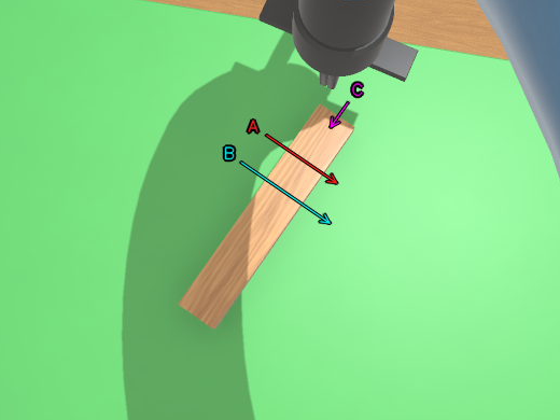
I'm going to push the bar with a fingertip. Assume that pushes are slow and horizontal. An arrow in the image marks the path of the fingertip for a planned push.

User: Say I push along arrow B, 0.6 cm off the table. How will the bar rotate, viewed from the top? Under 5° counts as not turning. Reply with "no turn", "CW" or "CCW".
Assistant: CW
